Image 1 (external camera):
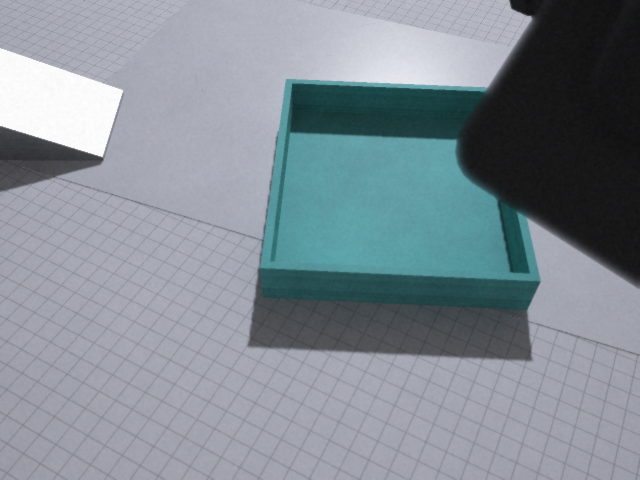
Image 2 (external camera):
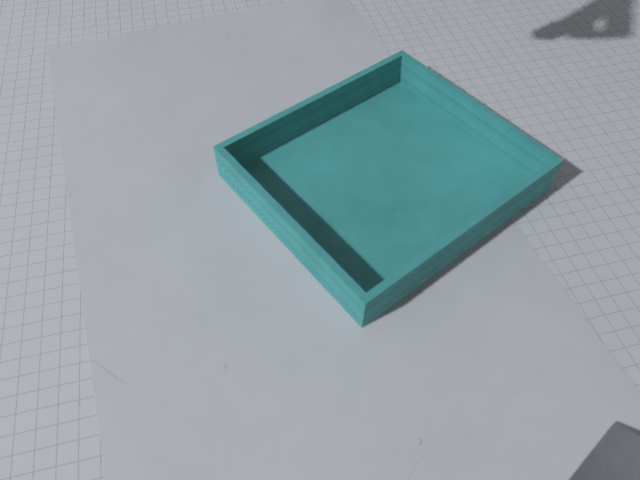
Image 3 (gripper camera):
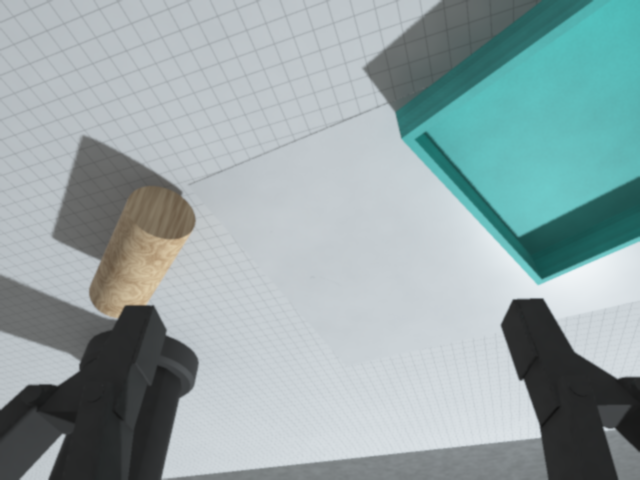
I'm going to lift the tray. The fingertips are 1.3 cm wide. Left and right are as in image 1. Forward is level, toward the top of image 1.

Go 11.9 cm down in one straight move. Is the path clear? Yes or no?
No
